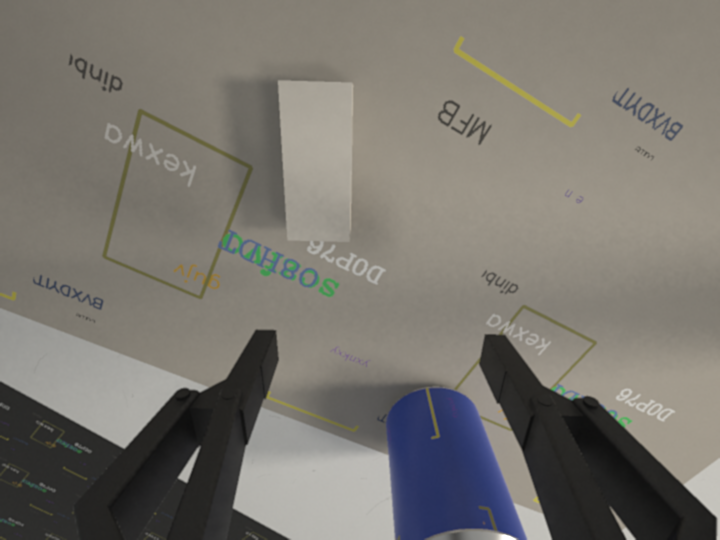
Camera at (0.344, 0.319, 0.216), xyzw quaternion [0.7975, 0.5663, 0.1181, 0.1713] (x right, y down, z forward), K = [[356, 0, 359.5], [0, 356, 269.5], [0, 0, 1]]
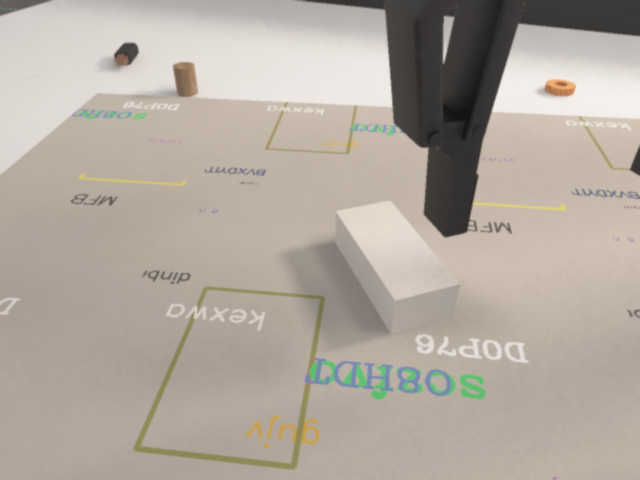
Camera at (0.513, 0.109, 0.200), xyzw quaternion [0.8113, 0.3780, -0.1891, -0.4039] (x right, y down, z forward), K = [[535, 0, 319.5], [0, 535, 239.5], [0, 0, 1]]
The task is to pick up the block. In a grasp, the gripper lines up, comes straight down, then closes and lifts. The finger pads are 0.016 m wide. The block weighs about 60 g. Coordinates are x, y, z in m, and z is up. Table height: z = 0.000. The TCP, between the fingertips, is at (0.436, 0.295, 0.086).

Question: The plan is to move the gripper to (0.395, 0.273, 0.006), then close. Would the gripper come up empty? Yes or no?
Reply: No

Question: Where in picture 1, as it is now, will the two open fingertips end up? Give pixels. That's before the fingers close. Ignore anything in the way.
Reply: (244, 223) and (392, 226)

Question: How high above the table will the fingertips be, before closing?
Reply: 0.006 m

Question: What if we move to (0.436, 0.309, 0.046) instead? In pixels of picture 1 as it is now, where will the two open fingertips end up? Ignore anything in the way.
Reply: (318, 293) and (485, 296)

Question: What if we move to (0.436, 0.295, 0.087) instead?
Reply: (277, 347) and (482, 351)

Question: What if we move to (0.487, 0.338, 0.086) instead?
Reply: (403, 404) and (591, 408)

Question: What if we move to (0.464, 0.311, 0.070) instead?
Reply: (336, 360) and (514, 364)

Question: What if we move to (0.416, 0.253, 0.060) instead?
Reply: (195, 305) and (374, 309)

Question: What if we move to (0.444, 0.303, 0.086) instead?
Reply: (301, 353) and (503, 358)

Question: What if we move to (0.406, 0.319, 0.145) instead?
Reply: (264, 367) and (625, 375)

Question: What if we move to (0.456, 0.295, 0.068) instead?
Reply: (301, 354) and (478, 358)
